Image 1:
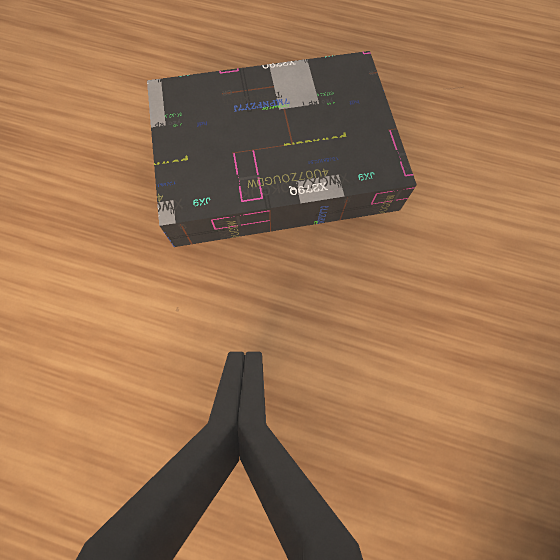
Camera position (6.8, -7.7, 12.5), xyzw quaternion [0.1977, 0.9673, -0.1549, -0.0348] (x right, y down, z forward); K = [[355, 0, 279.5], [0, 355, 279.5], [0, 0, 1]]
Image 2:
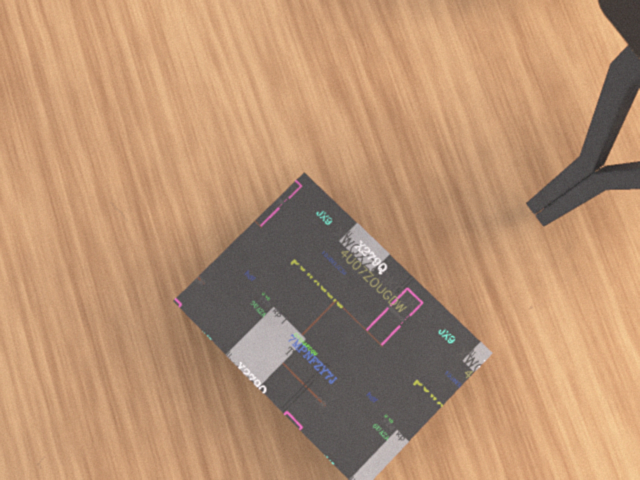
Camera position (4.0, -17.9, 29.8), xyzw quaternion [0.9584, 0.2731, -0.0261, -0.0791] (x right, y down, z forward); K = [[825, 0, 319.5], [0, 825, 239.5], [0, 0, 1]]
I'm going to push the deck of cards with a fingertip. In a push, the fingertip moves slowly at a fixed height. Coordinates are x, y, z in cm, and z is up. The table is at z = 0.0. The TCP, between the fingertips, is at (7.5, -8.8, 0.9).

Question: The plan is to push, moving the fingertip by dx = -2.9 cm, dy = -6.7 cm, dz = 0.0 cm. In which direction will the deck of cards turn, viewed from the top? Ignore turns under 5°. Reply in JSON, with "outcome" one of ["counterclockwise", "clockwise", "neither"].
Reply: {"outcome": "clockwise"}

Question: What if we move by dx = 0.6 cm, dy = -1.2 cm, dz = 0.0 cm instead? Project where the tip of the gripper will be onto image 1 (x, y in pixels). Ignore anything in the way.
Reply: (214, 343)

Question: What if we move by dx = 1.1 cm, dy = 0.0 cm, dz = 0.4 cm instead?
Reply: (209, 386)

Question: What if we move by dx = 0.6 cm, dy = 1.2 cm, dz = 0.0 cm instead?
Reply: (242, 415)

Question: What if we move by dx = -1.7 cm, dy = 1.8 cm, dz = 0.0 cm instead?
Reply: (317, 405)

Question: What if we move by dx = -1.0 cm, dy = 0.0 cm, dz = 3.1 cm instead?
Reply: (274, 346)
